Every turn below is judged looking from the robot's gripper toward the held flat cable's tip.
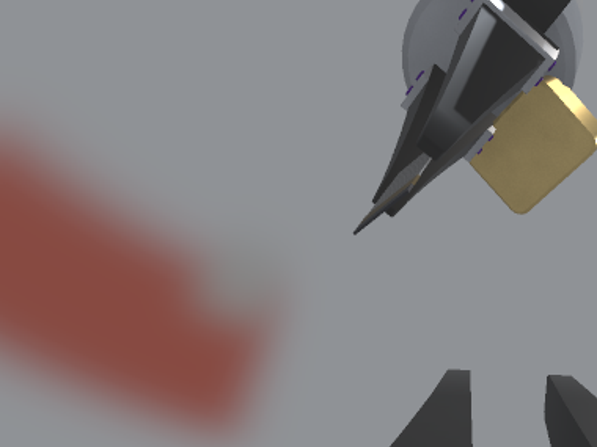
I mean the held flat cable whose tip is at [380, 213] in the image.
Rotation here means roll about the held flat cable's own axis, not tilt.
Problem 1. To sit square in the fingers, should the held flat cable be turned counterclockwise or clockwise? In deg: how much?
11° clockwise
